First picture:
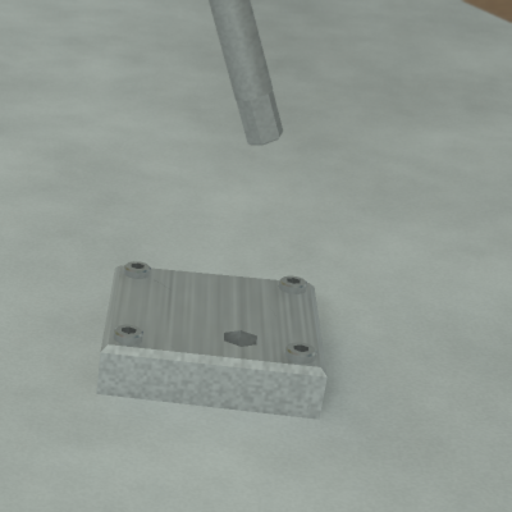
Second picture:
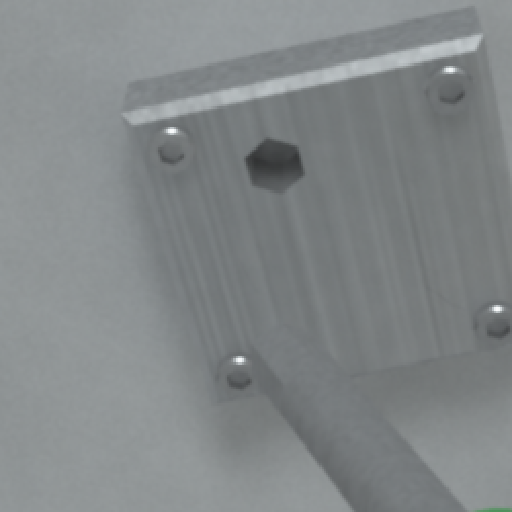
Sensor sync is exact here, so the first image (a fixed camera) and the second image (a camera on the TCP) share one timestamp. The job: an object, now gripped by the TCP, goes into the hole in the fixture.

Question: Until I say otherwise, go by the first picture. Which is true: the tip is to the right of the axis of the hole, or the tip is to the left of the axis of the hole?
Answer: Left

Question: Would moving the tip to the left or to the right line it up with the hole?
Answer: Right

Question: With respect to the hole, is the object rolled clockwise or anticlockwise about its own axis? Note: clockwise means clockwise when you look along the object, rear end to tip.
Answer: Clockwise

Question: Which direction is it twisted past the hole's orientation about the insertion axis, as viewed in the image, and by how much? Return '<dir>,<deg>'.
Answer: clockwise,13.2

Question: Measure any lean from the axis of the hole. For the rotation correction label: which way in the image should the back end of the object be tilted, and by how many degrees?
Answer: Right, 21.4°
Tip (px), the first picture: (266, 139)
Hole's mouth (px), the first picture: (240, 338)
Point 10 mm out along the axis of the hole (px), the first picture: (247, 297)
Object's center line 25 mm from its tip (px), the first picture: (235, 23)
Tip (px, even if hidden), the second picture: (280, 352)
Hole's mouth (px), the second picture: (274, 166)
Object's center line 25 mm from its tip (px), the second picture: (378, 473)
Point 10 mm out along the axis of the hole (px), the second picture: (274, 200)
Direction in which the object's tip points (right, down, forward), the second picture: [-0.36, -0.36, 0.86]
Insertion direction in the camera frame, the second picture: [0.00, -0.47, 0.88]
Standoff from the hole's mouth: 45.8 mm
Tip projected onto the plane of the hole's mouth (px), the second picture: (282, 163)
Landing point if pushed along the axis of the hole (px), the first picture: (236, 338)
